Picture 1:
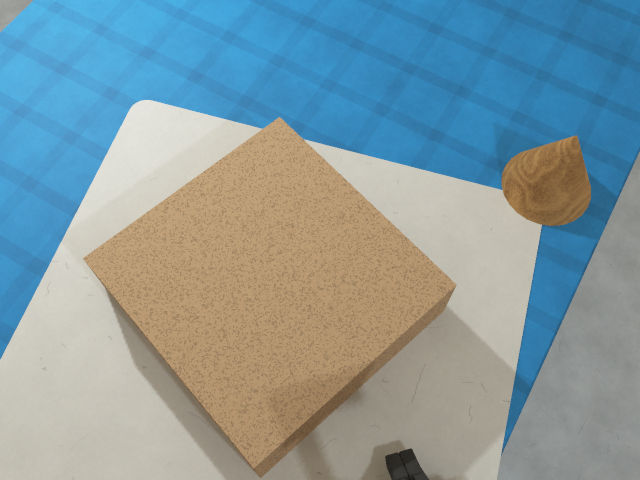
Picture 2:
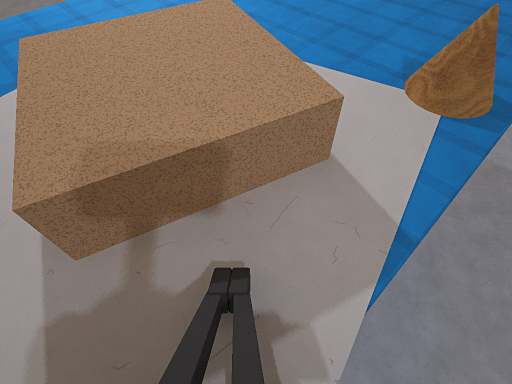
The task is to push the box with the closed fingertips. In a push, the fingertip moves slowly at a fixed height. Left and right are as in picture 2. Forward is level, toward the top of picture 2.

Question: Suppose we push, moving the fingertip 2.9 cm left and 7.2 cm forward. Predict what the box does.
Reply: It slides along with almost no turn.

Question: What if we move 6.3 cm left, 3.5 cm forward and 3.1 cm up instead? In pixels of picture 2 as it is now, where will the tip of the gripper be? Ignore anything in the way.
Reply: (107, 190)

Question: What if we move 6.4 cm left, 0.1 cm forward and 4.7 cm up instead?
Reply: (61, 231)

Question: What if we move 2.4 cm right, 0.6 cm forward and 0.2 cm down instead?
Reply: (278, 267)

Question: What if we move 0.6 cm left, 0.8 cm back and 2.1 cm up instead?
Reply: (213, 277)

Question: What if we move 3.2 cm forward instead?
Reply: (235, 224)
